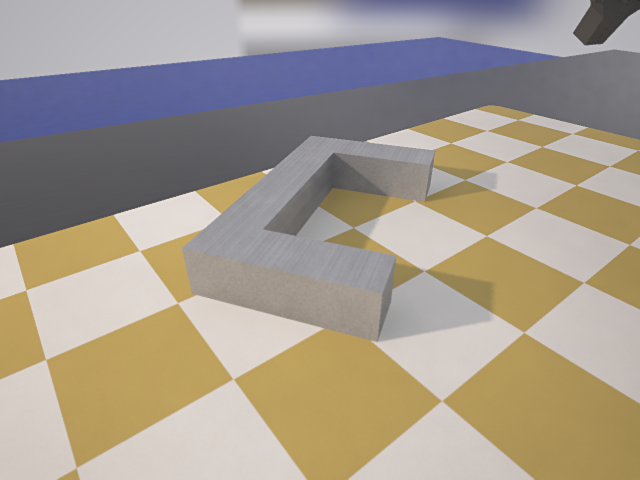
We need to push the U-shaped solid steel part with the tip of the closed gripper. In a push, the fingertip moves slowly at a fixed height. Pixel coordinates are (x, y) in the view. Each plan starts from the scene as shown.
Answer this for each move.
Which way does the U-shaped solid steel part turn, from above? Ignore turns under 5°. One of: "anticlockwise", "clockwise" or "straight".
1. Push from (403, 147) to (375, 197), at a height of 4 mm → clockwise
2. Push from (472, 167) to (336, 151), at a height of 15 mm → anticlockwise
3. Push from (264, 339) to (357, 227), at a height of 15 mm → anticlockwise
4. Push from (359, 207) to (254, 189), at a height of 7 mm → anticlockwise
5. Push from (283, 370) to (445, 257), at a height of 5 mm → anticlockwise
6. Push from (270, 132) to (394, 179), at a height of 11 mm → clockwise
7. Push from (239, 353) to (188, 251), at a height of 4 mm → clockwise
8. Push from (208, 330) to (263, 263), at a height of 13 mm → straight
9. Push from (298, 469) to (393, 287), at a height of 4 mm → anticlockwise
